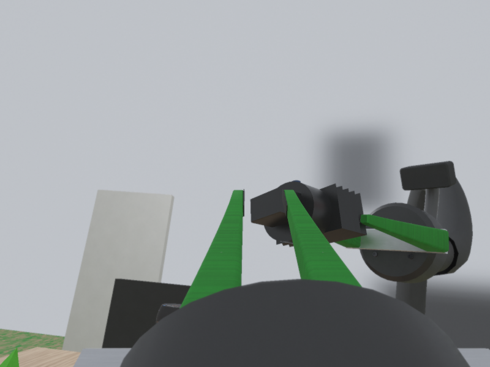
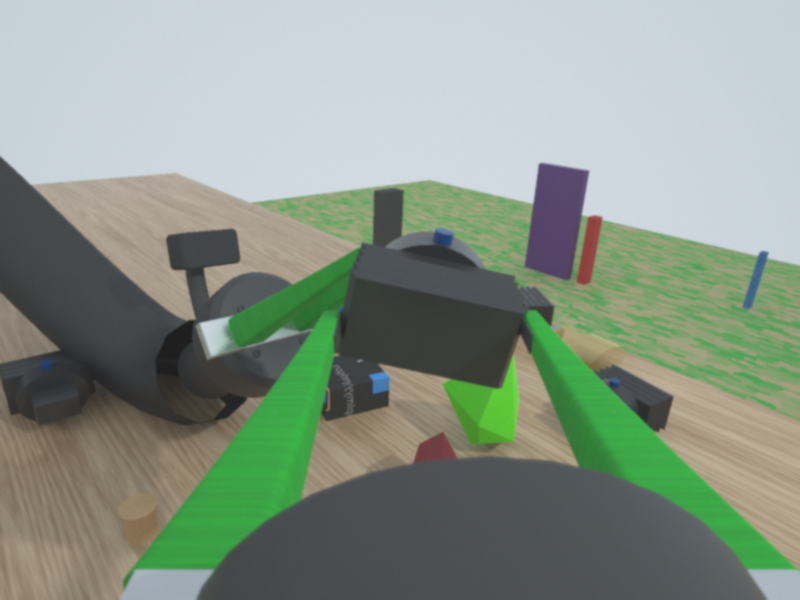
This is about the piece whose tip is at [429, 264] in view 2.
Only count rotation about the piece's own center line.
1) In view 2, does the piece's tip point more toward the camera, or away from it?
Away

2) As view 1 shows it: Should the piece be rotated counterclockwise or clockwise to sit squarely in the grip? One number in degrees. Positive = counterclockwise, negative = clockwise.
-12
